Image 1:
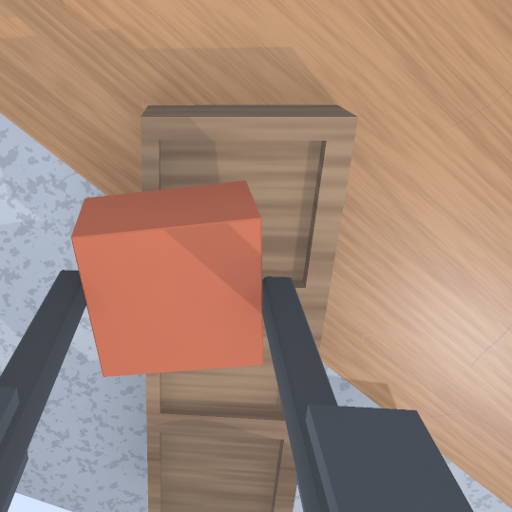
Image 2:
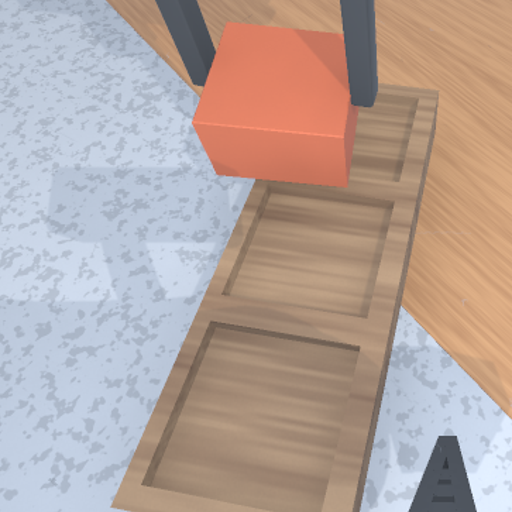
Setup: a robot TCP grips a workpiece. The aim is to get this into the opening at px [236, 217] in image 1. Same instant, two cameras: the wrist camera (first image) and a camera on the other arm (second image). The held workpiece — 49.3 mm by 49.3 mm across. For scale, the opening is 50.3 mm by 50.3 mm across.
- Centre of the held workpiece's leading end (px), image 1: (172, 258)
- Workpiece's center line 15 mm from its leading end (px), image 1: (173, 282)
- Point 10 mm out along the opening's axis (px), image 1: (238, 229)
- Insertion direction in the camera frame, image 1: [0.10, -0.43, 0.90]
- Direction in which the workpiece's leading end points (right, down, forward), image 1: [0.03, -0.49, 0.87]
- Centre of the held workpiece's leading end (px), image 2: (293, 132)
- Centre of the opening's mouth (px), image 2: (351, 129)
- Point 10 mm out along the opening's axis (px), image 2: (349, 110)
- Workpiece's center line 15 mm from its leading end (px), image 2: (287, 103)
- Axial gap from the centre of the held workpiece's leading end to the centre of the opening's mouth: 6.2 mm
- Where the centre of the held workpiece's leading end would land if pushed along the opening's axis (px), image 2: (296, 144)
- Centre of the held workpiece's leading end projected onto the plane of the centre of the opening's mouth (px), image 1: (173, 250)
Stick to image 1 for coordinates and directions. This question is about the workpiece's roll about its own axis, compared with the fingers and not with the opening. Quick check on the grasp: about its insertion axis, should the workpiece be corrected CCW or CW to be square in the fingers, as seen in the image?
CW
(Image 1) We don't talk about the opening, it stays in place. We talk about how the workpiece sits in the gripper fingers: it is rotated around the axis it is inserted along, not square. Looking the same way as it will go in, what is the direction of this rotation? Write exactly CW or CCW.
CCW
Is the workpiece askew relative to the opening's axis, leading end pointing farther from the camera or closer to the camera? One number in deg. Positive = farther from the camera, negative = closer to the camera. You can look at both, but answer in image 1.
-5
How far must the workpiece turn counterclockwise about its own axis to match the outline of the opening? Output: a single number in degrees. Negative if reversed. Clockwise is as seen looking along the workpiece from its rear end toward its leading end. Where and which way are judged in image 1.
-6
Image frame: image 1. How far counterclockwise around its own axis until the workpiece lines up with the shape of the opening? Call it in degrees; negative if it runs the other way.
-6
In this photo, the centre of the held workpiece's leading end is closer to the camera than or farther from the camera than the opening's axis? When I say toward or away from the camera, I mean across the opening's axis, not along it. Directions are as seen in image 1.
Farther
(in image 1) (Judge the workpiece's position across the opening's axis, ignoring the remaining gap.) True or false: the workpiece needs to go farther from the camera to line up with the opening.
False
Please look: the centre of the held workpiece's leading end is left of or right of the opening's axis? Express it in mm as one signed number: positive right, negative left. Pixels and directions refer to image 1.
-21.0
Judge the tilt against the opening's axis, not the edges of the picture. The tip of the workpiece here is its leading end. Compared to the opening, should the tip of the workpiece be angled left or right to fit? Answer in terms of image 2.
Right.
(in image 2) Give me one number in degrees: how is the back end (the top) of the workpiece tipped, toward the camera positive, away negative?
+6°
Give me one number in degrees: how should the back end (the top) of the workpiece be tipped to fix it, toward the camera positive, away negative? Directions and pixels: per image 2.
-6°
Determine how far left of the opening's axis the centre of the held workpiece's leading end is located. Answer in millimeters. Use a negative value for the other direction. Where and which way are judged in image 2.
23.6
